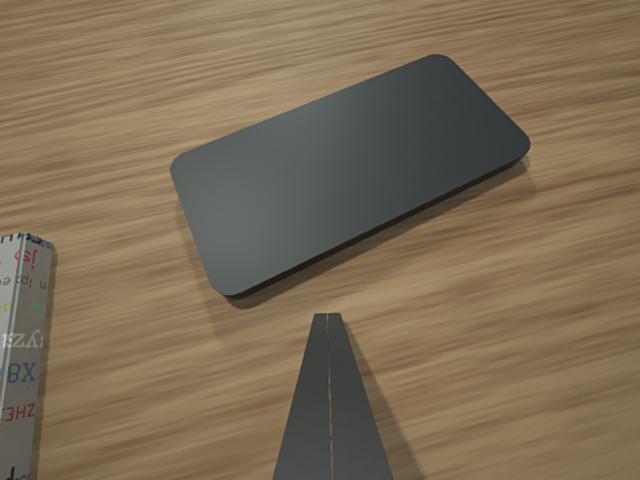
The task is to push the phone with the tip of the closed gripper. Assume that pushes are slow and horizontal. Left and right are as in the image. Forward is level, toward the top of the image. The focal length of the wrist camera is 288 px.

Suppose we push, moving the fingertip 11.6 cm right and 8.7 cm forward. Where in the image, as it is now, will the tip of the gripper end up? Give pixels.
(569, 128)

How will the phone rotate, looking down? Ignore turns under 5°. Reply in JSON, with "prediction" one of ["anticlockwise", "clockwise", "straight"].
{"prediction": "straight"}

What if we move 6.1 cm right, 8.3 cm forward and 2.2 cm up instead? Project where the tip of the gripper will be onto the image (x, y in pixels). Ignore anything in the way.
(475, 100)

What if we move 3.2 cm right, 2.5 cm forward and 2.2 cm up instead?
(423, 230)
